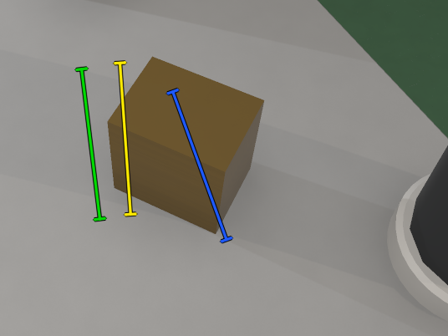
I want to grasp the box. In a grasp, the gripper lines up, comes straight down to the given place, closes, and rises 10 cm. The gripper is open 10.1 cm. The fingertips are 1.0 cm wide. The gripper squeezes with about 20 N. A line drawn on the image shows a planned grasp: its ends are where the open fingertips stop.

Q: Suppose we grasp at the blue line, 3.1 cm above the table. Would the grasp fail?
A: No.
